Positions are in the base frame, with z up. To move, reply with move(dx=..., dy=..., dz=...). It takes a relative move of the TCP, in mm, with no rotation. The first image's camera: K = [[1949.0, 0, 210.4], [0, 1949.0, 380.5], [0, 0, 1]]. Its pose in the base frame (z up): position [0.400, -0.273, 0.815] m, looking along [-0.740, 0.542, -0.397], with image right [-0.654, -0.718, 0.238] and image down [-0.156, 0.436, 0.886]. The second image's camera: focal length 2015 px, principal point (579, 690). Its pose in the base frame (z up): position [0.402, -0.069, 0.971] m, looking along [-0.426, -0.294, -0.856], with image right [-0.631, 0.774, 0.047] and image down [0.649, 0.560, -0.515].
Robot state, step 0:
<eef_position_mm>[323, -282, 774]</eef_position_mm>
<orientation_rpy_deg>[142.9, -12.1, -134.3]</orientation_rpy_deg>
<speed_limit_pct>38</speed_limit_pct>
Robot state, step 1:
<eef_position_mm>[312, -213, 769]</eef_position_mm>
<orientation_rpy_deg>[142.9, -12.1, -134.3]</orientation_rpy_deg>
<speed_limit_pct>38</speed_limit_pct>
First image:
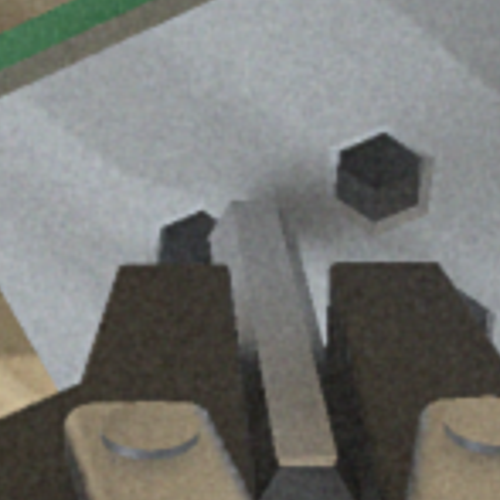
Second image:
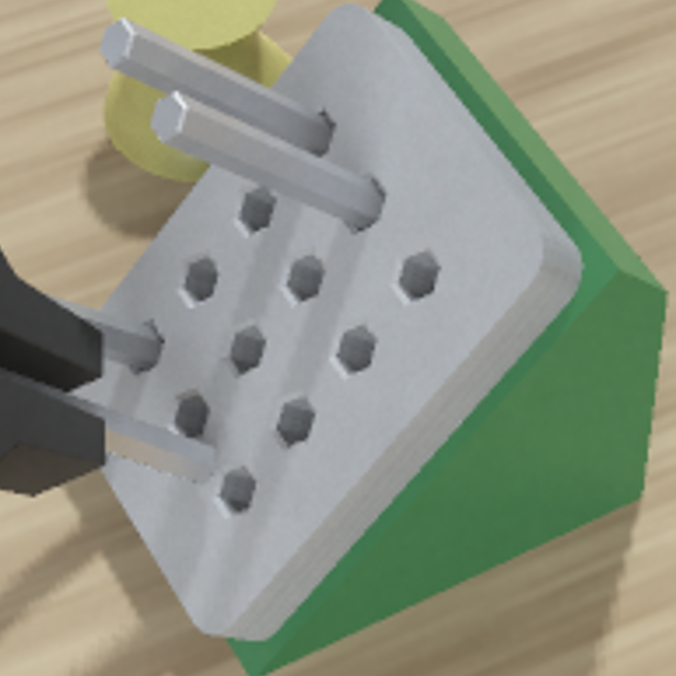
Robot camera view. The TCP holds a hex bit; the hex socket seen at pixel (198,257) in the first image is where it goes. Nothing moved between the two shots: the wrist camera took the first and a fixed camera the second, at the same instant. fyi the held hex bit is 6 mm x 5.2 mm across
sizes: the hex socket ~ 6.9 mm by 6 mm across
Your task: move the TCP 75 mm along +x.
move(dx=75, dy=0, dz=0)
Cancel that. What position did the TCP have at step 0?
[323, -282, 774]
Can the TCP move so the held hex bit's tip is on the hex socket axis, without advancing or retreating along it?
move(dx=1, dy=5, dz=1)
